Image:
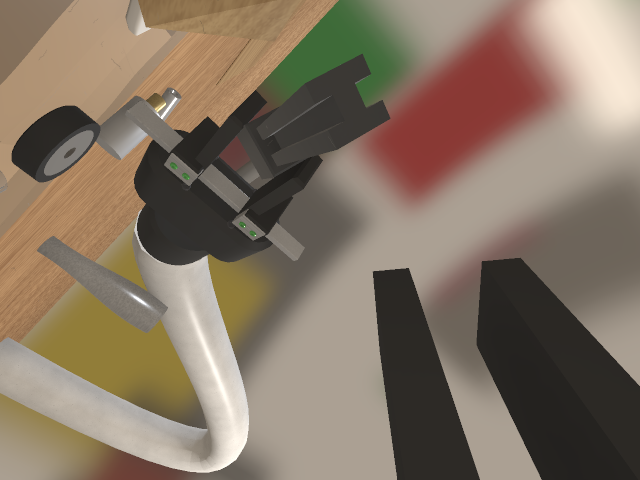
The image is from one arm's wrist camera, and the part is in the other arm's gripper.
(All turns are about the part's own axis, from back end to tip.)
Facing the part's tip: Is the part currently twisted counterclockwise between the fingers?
No
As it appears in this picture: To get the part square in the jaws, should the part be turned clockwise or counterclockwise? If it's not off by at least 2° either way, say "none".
Counterclockwise
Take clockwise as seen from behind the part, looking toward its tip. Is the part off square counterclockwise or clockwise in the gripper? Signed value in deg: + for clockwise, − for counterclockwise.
-17.7
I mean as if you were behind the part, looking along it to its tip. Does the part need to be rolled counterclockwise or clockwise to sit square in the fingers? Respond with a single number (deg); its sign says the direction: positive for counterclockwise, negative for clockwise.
-17.7
